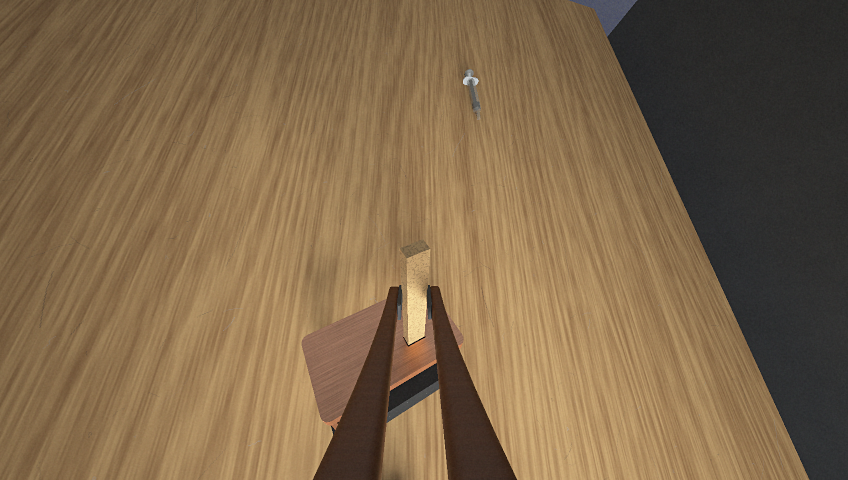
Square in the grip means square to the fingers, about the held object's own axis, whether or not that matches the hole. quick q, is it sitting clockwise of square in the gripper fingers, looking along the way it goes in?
no
